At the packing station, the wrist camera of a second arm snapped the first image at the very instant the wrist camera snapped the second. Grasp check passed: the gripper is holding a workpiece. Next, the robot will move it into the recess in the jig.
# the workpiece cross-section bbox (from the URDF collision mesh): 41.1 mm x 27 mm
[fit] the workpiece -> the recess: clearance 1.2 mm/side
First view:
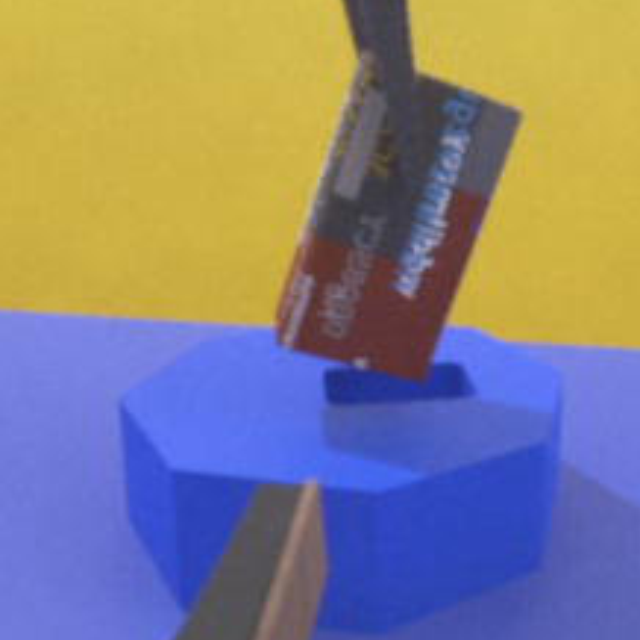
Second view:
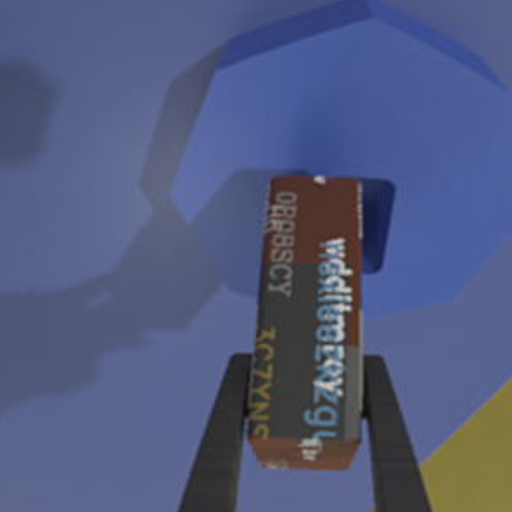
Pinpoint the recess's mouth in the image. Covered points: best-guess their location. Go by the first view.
(398, 382)
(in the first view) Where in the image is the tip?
(347, 348)
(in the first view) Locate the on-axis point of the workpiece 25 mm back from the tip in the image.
(377, 264)
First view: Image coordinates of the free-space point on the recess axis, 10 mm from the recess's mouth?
(398, 350)
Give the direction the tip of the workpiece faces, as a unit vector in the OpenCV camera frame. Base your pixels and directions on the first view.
[-0.35, 0.92, 0.18]
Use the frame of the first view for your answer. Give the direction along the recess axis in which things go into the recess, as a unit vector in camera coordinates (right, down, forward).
[-0.04, 0.97, 0.26]
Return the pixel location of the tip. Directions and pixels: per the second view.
(314, 216)
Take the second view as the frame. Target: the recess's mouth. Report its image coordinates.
(348, 228)
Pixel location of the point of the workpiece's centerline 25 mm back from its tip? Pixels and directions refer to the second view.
(311, 284)
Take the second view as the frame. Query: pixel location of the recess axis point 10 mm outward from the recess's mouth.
(350, 245)
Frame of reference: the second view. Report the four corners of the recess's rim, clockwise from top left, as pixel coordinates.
(310, 174), (397, 179), (381, 275), (305, 272)
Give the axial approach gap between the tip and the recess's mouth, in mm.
16
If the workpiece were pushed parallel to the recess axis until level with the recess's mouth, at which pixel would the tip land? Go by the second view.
(314, 190)
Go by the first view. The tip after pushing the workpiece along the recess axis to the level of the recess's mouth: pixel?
(348, 403)
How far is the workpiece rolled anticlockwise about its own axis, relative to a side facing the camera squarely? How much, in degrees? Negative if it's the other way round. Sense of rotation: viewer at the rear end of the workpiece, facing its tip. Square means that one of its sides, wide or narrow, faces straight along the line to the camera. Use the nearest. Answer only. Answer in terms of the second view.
1
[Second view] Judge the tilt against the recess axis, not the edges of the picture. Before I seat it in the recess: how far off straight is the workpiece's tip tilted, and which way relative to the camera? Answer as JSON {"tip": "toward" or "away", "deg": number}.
{"tip": "toward", "deg": 19}
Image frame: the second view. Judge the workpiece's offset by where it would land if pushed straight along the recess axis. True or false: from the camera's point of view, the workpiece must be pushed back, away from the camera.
True
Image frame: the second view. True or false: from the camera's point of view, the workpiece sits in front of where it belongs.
True
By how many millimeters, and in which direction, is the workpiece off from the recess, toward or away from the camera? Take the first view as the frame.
15 mm toward the camera
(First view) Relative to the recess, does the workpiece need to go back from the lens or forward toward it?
Back from the lens, 15 mm.
